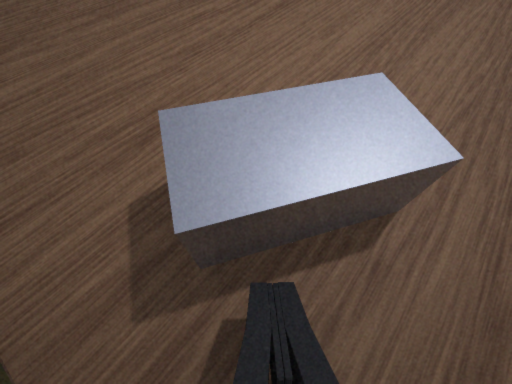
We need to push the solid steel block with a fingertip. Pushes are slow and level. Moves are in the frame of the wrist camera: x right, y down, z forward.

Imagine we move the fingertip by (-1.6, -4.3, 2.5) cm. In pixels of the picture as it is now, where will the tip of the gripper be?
(237, 198)

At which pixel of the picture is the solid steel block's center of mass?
(294, 167)

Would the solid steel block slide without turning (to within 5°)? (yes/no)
no
